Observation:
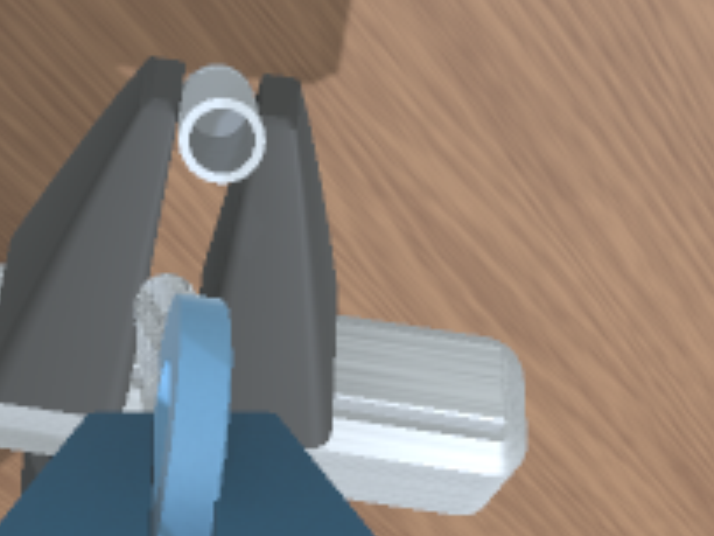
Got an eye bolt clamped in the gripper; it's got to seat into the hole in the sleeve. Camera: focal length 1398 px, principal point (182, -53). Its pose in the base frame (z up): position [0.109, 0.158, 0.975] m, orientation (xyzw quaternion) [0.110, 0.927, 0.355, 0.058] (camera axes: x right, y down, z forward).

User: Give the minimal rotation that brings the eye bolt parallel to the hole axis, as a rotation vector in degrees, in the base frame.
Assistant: [0, 2, 2]

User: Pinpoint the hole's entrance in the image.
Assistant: (222, 140)

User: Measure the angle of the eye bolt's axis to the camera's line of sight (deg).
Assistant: 18

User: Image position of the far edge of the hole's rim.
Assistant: (223, 173)

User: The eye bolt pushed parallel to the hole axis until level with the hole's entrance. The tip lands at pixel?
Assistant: (166, 288)

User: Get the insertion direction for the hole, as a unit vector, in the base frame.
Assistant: [0.17, 0.59, -0.79]

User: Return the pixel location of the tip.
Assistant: (166, 303)

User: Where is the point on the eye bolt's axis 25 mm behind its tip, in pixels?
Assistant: (175, 376)

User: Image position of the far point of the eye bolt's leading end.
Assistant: (167, 333)

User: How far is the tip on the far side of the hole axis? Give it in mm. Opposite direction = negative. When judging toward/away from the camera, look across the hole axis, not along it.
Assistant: 19.0

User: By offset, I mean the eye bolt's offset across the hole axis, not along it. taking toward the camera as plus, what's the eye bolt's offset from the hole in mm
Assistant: -19.0 mm

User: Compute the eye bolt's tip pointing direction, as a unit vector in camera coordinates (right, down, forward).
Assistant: [-0.05, -0.06, 1.00]

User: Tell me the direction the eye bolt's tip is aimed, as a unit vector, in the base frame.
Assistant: [0.22, 0.59, -0.78]

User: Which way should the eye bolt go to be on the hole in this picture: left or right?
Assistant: right

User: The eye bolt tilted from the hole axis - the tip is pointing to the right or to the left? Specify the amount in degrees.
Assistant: 3° left

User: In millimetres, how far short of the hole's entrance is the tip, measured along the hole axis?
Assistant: Unclear from nearly end-on: probably 0 to 15 mm. A side view would help.
